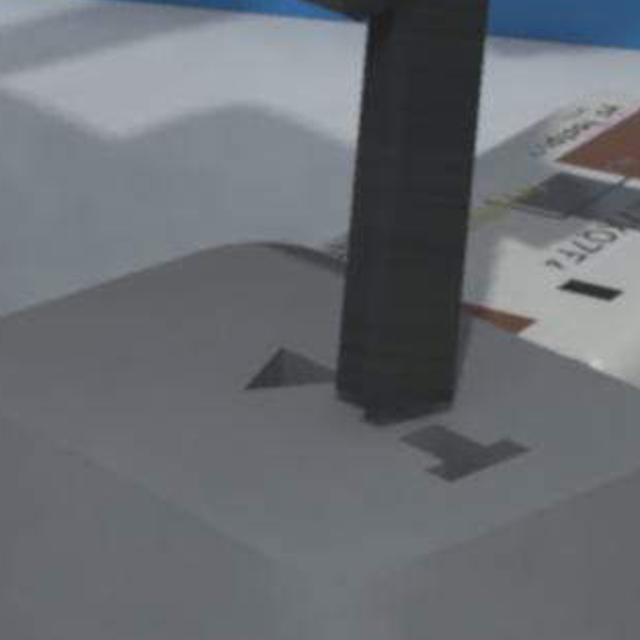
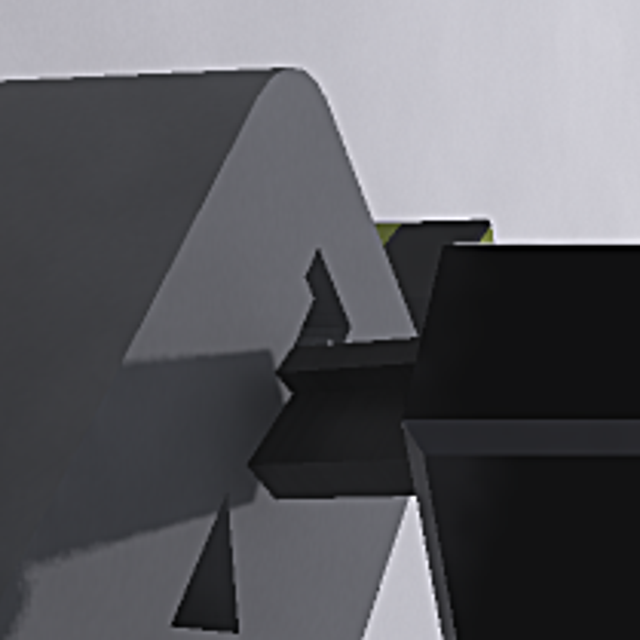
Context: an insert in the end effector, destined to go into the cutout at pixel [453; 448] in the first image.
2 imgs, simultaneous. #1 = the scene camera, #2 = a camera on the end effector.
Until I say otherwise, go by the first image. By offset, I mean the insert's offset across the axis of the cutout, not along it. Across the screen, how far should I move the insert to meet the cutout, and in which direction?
6.2 mm to the right
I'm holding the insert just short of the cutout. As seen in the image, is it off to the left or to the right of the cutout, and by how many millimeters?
To the left, 6.2 mm
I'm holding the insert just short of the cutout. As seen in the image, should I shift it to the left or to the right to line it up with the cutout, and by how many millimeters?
To the right, 6.2 mm
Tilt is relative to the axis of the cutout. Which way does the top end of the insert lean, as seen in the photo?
Right
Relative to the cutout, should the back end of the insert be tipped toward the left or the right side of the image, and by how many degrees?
Toward the left side, 5.1 degrees
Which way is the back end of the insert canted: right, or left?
It's canted right.
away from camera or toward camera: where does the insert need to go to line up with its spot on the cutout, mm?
toward camera, 7.5 mm
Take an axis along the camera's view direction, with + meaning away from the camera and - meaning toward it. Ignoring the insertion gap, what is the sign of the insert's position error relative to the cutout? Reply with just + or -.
+
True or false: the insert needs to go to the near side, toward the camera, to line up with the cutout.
True
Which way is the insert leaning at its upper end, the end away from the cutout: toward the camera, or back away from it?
Back away from it
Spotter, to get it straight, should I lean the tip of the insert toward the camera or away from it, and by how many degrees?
Away from the camera, 20.6°
